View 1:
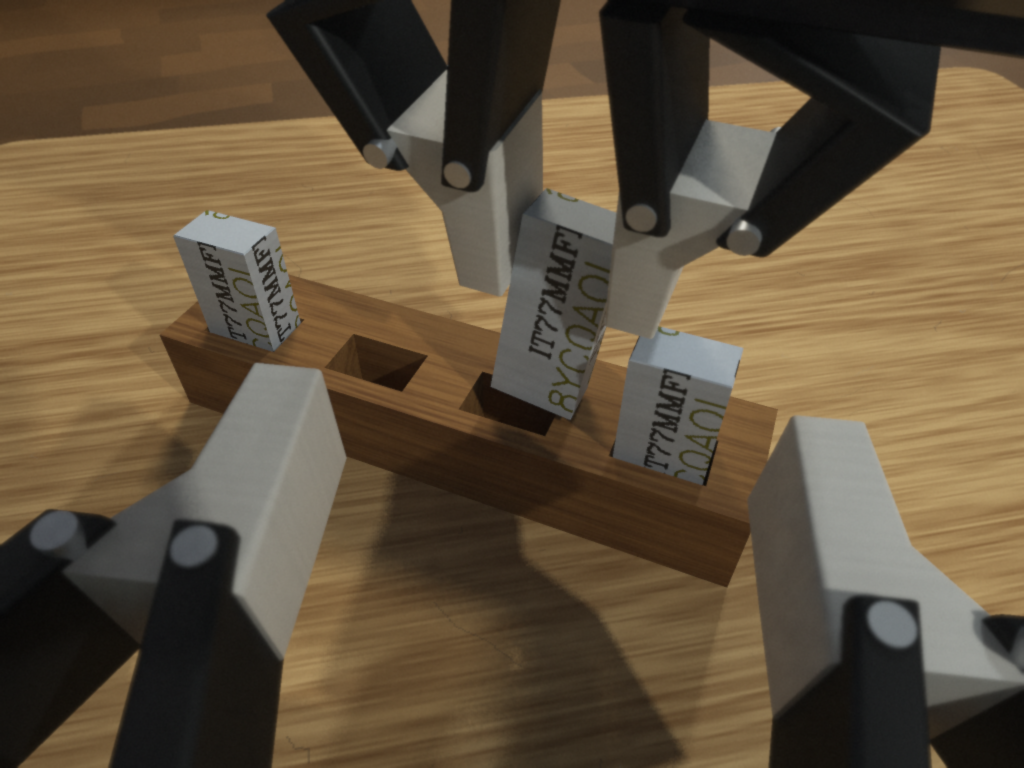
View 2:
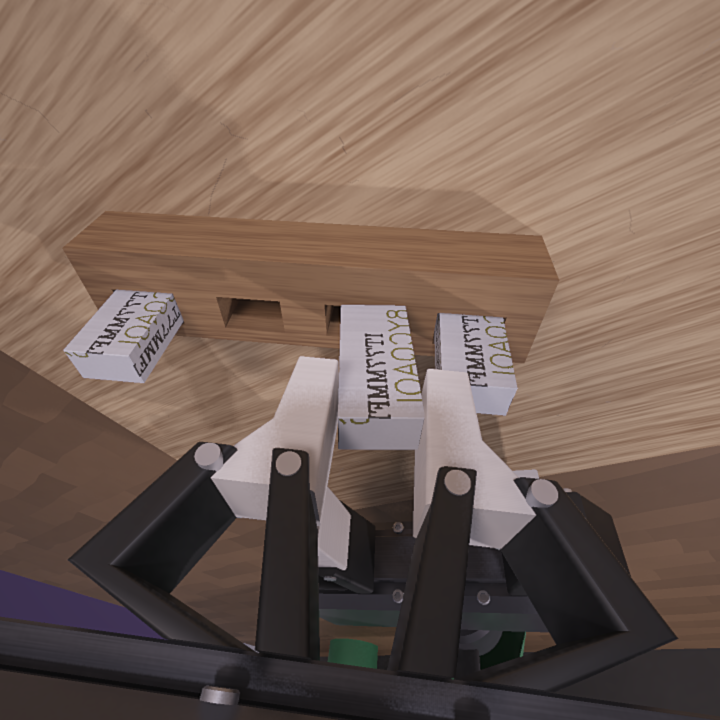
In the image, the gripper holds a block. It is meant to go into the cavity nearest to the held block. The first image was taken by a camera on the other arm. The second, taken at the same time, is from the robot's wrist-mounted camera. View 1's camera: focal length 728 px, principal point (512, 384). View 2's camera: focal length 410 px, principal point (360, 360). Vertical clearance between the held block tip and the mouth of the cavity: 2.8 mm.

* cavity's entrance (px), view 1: (512, 402)
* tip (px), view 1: (539, 388)
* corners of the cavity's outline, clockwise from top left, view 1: (482, 371), (565, 395), (545, 436), (458, 409)
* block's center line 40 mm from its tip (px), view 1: (578, 233)
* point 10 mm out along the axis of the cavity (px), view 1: (512, 370)
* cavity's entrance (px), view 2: (357, 323)
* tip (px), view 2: (372, 320)
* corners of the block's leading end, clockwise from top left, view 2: (341, 304), (405, 305), (401, 335), (341, 335)
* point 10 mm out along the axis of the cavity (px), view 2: (353, 344)
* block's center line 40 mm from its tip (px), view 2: (379, 422)
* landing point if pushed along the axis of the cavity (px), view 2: (373, 314)
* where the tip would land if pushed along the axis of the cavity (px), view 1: (539, 397)

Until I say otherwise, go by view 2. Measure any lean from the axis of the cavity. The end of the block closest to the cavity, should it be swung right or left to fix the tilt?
It should be swung right.

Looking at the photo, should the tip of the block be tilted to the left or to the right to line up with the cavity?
To the right.

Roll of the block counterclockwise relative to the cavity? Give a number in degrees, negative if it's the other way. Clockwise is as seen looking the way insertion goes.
-1

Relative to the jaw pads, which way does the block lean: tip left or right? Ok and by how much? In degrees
left, 7°

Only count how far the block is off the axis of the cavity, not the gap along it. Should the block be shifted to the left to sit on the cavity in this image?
Yes

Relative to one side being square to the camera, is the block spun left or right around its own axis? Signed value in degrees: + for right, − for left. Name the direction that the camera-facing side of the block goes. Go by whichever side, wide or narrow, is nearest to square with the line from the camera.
6

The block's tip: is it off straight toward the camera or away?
Away, by 6°.

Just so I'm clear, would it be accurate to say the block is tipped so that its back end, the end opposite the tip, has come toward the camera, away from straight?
Yes

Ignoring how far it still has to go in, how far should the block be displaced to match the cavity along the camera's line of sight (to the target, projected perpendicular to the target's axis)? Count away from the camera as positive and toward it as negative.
+4.4 mm

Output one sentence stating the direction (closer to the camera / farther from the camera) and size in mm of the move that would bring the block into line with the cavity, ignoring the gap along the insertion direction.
Move it 4.4 mm farther from the camera.

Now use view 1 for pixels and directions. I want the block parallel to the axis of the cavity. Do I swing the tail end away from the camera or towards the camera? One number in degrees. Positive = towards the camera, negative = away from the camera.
2

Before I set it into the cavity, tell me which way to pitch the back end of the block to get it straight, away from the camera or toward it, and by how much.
Toward the camera by 2°
